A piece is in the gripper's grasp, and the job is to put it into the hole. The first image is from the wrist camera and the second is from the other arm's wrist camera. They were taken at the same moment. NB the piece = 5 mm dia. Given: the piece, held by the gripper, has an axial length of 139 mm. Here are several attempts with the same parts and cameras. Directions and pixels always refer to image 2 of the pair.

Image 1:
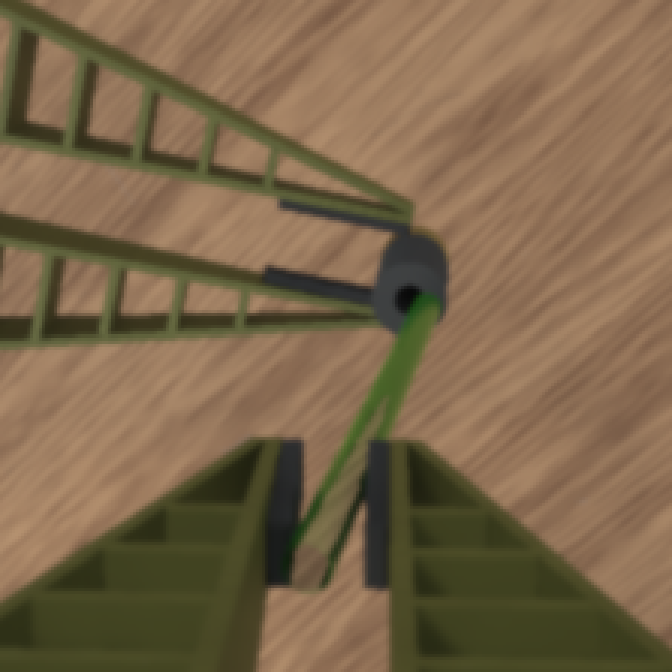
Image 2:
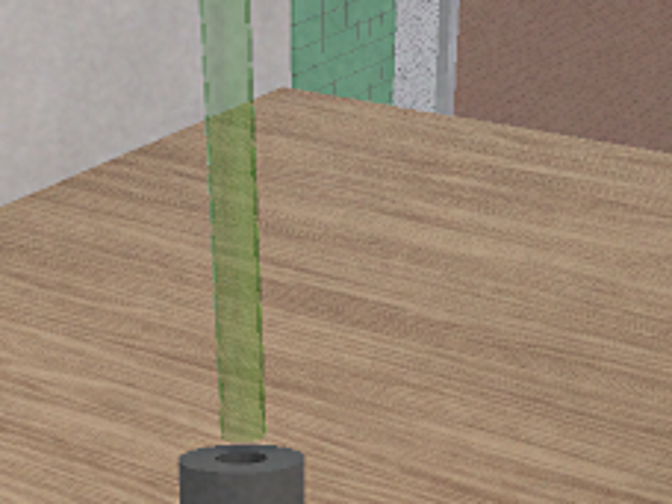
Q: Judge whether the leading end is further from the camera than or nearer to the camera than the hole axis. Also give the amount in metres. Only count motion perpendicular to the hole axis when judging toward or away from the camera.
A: further, 0.0033 m

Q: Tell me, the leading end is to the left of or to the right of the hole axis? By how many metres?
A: right, 0.0002 m

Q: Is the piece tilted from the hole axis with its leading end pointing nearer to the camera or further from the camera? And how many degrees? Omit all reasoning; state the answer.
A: further, 4°

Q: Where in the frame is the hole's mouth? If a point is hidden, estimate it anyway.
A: (241, 457)

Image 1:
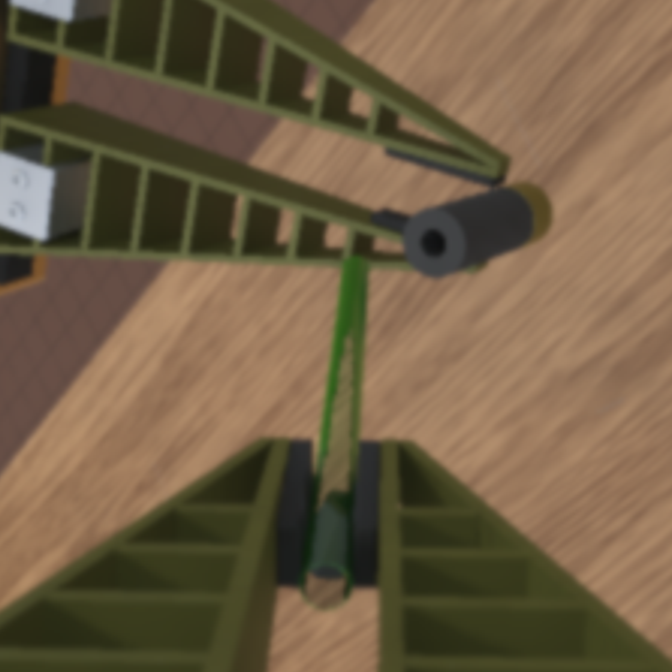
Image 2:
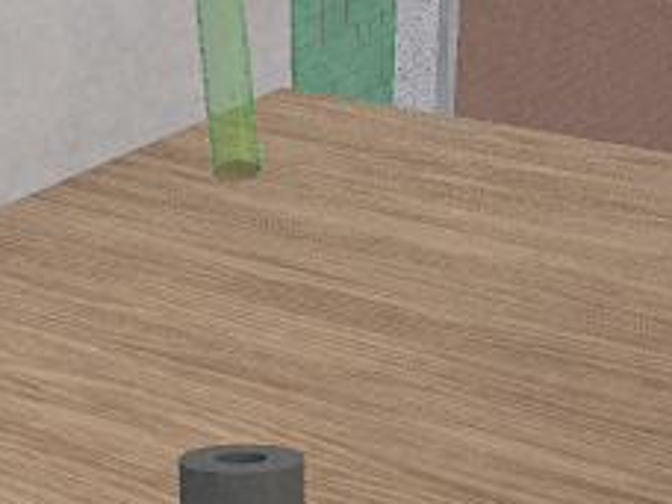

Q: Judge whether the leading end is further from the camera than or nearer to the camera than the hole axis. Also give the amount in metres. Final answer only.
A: 0.0000 m

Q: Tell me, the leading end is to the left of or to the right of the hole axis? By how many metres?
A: 0.0000 m

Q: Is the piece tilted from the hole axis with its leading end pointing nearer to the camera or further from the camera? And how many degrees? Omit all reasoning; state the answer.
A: nearer, 29°

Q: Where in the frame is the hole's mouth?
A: (241, 457)

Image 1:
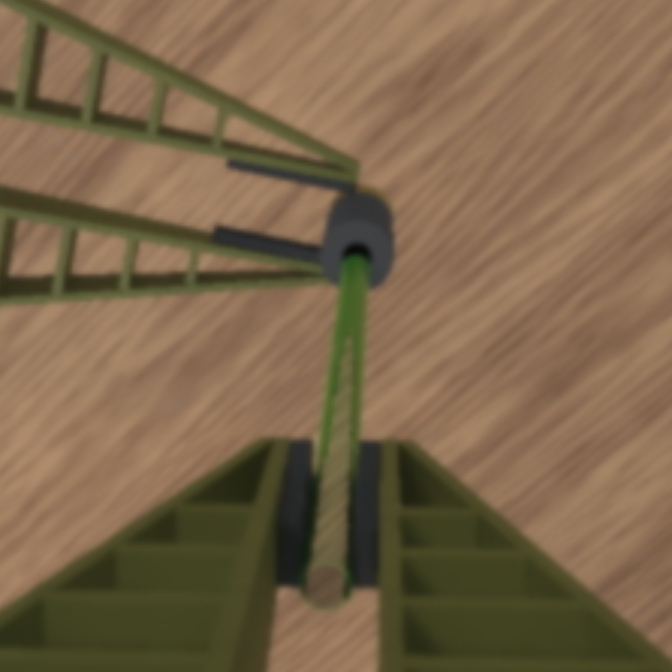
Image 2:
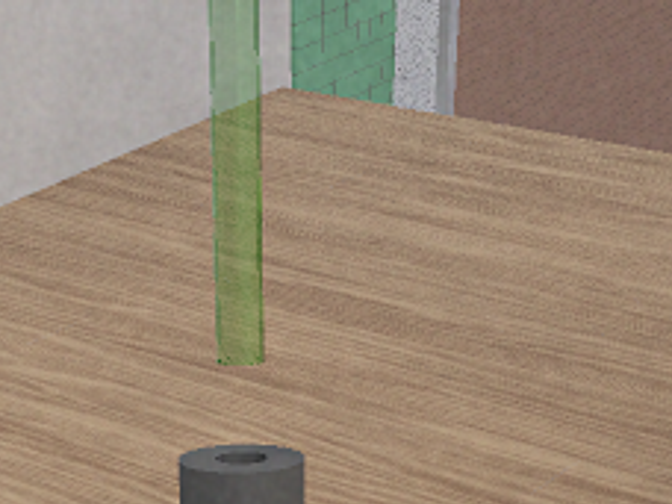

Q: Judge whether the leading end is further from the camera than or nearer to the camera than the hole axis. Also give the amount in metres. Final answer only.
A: 0.0000 m

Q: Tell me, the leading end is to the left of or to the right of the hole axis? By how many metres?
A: 0.0000 m

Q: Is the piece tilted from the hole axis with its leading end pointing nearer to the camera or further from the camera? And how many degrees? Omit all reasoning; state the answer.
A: 0°

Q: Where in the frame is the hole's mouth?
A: (241, 457)

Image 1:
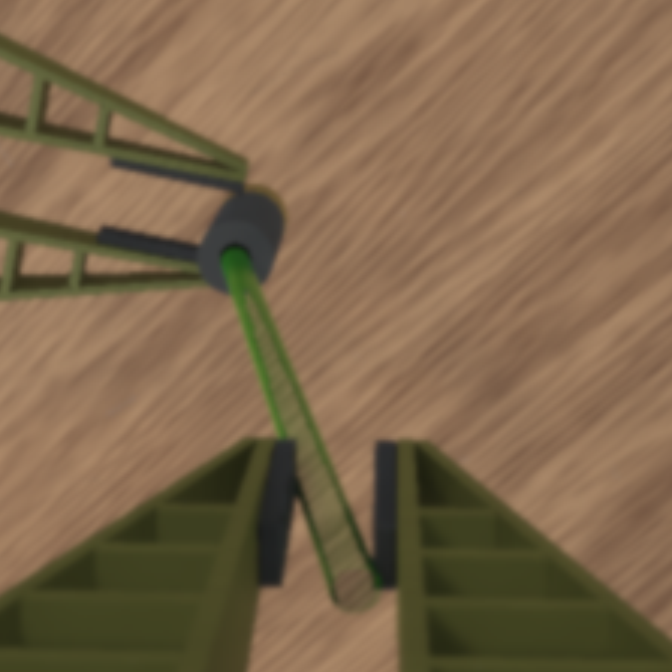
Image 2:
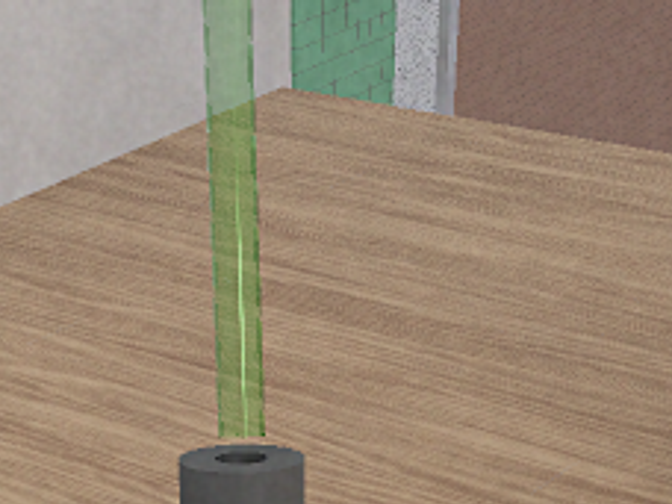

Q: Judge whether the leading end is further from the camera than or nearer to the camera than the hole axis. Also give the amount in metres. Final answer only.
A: further, 0.0002 m

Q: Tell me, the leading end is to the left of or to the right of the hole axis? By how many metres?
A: 0.0000 m

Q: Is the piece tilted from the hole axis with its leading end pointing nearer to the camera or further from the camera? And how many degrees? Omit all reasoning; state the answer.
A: nearer, 10°

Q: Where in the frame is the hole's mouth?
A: (241, 457)

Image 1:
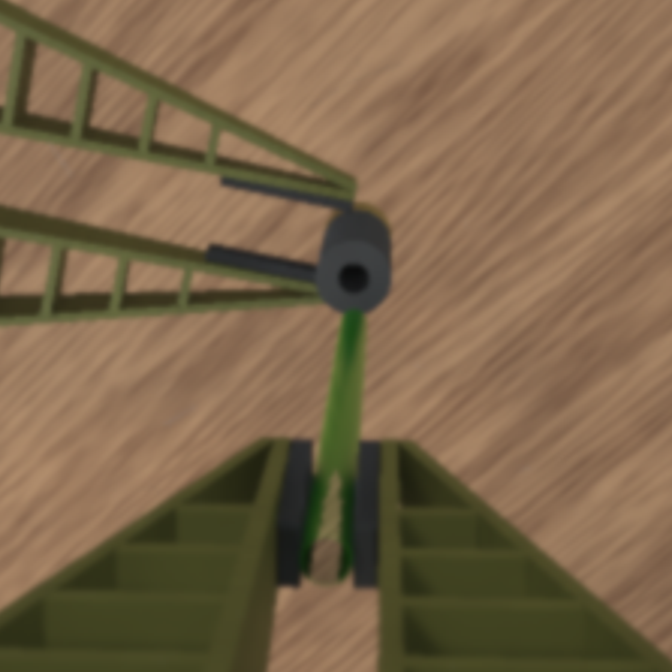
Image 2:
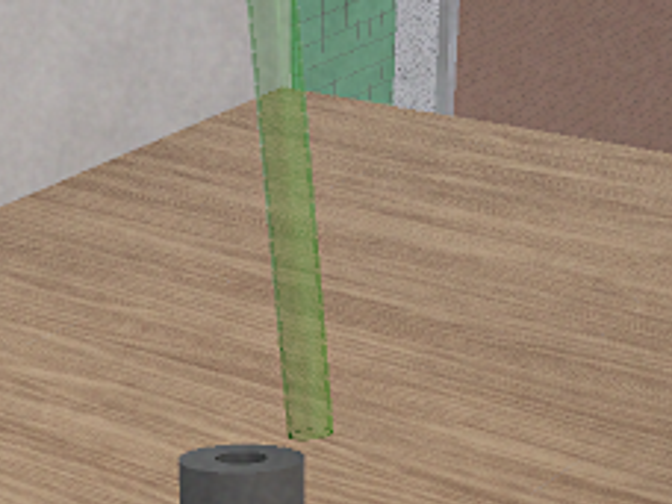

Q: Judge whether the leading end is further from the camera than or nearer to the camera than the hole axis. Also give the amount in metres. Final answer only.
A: further, 0.0017 m

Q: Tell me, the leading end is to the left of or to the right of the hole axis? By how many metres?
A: right, 0.0074 m

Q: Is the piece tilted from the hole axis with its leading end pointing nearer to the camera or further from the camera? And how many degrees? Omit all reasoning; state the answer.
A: further, 1°

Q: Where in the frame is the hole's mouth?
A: (241, 457)

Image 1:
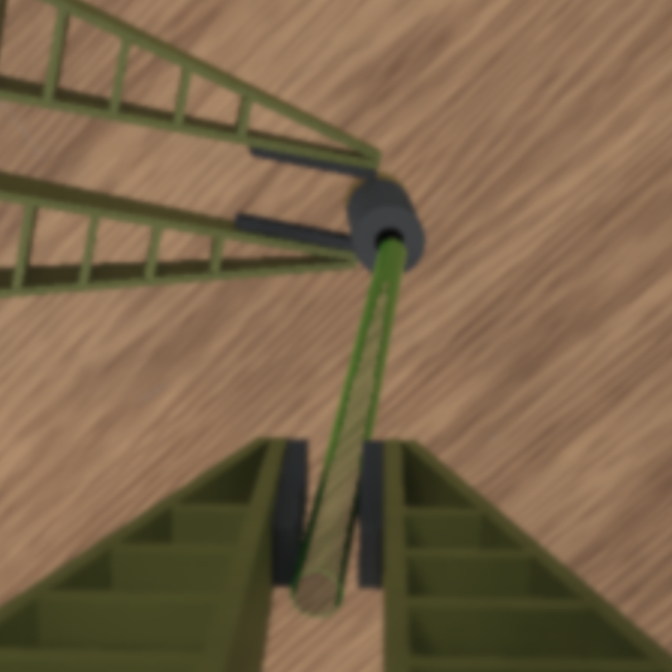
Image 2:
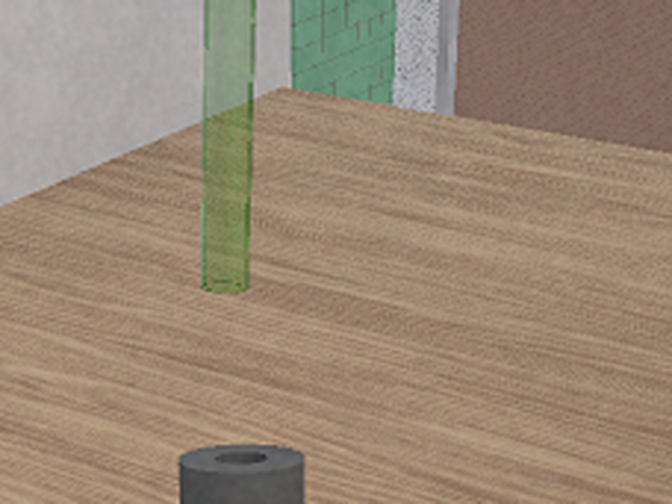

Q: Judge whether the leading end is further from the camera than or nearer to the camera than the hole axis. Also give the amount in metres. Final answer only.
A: nearer, 0.0009 m

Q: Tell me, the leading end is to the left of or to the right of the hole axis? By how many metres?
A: left, 0.0015 m

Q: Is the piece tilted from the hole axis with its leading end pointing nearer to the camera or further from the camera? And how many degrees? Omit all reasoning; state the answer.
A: further, 6°

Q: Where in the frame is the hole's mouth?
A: (241, 457)
